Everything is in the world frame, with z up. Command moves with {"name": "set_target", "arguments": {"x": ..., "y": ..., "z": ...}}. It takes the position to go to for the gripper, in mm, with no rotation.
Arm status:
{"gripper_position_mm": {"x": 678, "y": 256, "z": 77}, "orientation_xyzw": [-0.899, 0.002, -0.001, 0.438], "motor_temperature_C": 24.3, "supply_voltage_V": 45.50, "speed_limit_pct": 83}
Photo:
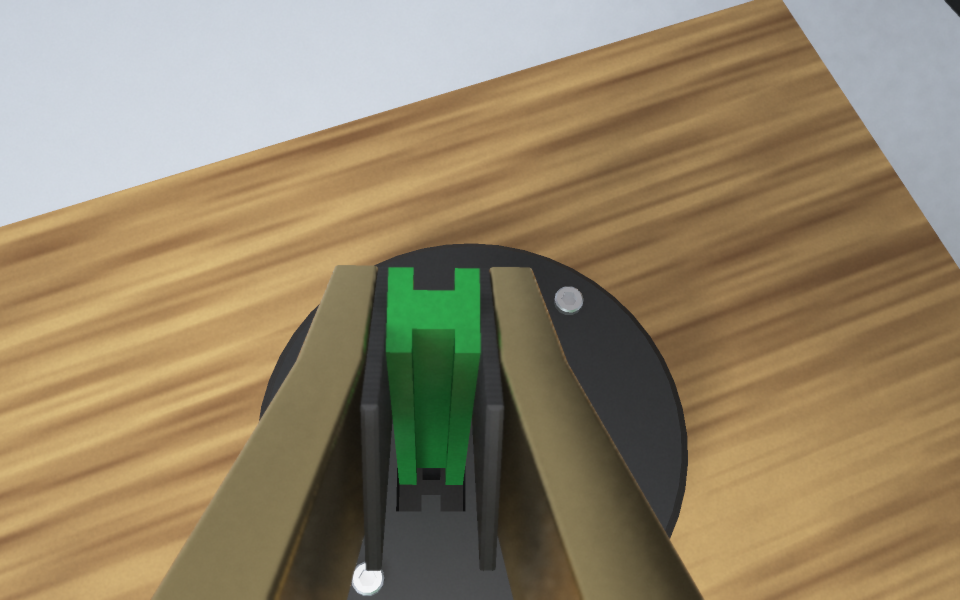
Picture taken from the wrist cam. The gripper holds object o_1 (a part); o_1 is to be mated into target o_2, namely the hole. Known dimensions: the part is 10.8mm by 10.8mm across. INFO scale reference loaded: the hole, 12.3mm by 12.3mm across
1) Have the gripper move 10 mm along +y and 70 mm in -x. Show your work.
Now at {"x": 678, "y": 256, "z": 77}
Move by {"x": -70, "y": 10, "z": 0}
x: 678 - 70 = 608
y: 256 + 10 = 266
z: 77 + 0 = 77
Answer: {"name": "set_target", "arguments": {"x": 608, "y": 266, "z": 77}}
